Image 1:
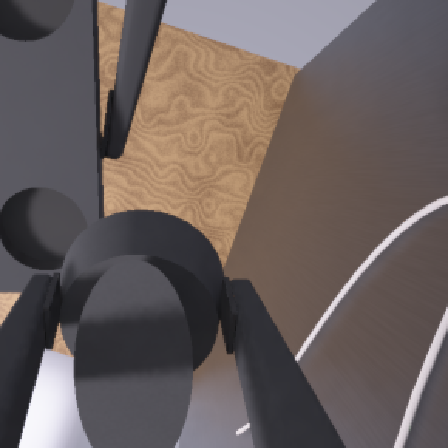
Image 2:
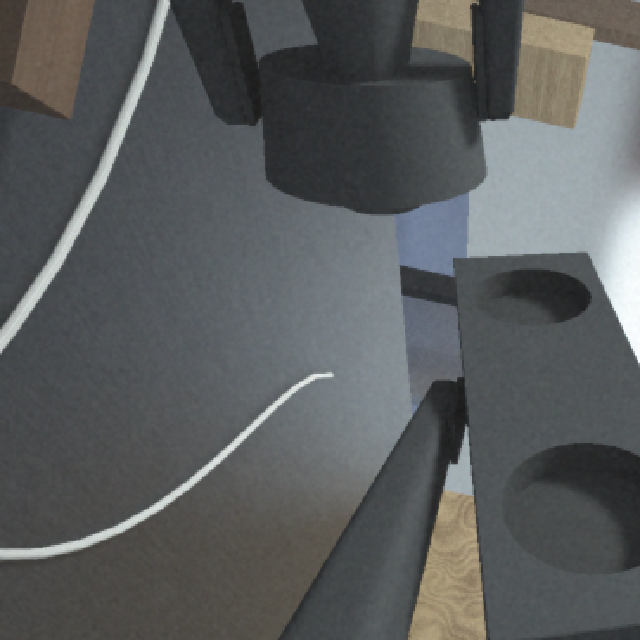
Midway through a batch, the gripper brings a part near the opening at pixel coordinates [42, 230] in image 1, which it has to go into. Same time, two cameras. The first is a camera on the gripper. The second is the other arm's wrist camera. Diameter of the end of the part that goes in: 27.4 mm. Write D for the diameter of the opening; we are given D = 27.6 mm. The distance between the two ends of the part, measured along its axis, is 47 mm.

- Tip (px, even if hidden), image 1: (143, 274)
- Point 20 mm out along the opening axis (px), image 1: (31, 260)
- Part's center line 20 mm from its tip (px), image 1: (139, 313)
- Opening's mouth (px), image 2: (532, 295)
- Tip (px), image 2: (383, 200)
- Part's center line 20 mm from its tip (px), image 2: (372, 96)
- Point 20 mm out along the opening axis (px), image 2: (532, 212)
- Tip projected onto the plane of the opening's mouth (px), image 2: (397, 297)
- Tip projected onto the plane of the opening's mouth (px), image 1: (144, 238)

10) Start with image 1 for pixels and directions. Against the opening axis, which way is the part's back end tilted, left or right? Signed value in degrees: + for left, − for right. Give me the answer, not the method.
2

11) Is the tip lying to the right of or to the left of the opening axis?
Right

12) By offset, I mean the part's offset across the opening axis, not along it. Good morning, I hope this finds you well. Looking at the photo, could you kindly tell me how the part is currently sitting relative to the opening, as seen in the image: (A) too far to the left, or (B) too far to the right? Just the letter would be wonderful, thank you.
B

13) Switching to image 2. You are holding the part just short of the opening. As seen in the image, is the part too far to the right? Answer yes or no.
No

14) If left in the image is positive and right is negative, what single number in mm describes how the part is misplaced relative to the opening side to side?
+31.1 mm
